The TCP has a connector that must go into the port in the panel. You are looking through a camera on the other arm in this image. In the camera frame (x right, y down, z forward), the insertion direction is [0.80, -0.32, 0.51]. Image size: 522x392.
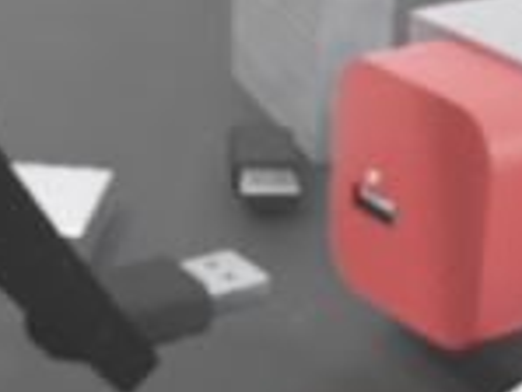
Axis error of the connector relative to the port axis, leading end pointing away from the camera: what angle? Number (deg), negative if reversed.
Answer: 0
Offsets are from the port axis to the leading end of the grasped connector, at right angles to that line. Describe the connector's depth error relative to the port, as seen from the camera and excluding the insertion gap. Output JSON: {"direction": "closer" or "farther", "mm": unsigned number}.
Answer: {"direction": "closer", "mm": 3}
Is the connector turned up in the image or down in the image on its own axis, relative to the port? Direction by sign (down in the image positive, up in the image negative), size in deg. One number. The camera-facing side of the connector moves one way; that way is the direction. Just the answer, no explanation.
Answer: 0
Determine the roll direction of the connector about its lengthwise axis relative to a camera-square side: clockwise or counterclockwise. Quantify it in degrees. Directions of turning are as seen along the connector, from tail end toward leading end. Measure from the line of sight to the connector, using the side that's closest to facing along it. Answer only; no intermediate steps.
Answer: 30° clockwise
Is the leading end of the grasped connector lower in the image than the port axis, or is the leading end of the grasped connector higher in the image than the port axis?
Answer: Lower
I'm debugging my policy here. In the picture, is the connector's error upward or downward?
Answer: Downward
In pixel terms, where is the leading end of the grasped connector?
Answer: [249, 275]
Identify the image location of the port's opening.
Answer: [372, 205]
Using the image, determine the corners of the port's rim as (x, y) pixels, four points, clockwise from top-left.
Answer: [352, 180], [395, 204], [393, 231], [350, 206]
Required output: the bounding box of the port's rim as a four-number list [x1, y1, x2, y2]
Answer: [350, 180, 395, 231]
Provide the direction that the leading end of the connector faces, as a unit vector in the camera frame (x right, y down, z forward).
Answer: [0.80, -0.32, 0.51]
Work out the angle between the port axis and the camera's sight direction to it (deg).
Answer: 55
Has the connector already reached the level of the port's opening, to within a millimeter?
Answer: No
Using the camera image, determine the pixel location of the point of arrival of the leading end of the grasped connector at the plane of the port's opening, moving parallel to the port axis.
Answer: [389, 236]
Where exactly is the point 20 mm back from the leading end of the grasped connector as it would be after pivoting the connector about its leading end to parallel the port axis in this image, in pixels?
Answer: [145, 304]
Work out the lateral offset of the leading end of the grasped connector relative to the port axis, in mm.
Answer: 7
